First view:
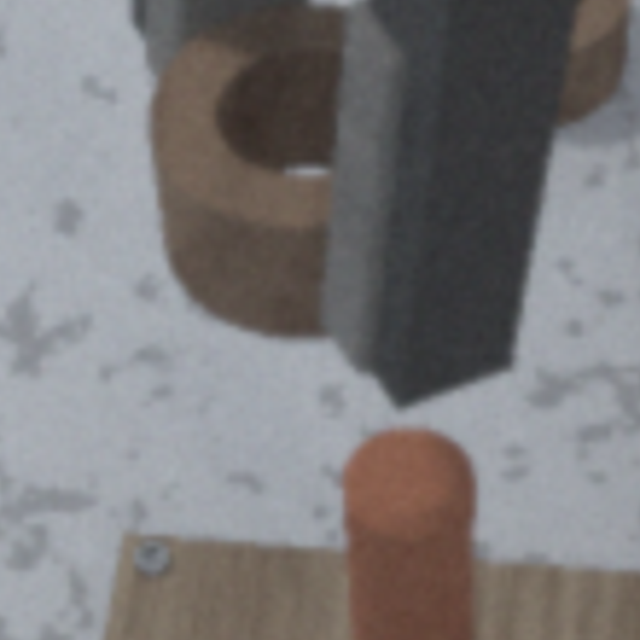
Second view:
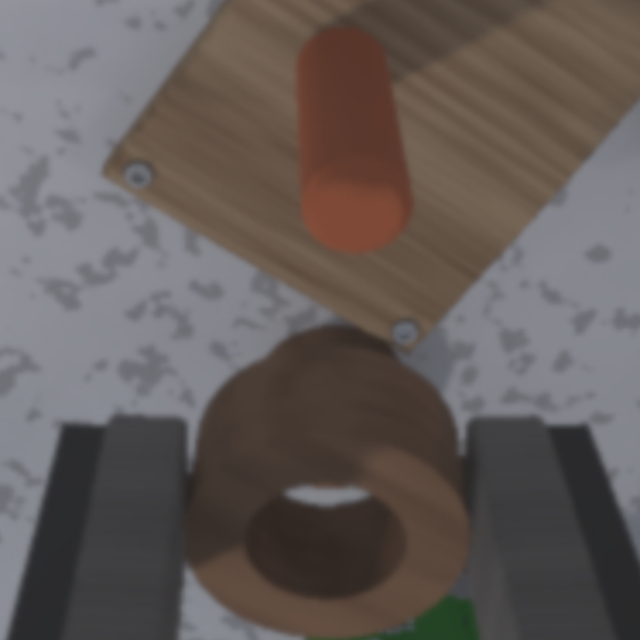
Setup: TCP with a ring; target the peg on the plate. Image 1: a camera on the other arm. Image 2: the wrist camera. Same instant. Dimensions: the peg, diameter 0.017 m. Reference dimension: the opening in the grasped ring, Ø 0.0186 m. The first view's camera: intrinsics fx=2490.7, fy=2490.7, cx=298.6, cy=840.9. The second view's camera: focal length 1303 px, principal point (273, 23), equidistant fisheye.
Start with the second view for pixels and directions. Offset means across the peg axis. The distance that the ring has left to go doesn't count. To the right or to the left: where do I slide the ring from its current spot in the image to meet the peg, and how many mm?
To the right, 7 mm
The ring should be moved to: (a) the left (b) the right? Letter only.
b
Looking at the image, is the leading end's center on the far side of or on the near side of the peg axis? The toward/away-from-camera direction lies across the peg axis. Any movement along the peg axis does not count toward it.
far side
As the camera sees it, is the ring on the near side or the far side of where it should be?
the far side
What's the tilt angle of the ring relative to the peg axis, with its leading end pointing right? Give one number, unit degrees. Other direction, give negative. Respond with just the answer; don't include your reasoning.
2.5
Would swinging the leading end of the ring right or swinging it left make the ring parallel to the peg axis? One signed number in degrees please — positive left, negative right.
2.5
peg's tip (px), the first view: (408, 471)
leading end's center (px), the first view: (310, 230)
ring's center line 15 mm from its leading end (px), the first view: (304, 127)
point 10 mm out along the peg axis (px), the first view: (407, 423)
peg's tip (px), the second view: (358, 212)
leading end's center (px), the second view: (327, 449)
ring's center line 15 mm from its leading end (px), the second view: (326, 531)
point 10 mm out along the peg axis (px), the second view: (362, 248)
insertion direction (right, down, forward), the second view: [0.00, -0.39, 0.92]
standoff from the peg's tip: 44 mm
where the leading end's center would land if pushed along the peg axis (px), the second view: (317, 259)
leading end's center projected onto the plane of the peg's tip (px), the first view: (327, 465)
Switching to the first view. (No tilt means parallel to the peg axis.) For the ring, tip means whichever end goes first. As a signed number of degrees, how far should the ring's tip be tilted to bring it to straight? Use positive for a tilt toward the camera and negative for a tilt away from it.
-3.2°
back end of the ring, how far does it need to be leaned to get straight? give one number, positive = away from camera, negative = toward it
-3.2°
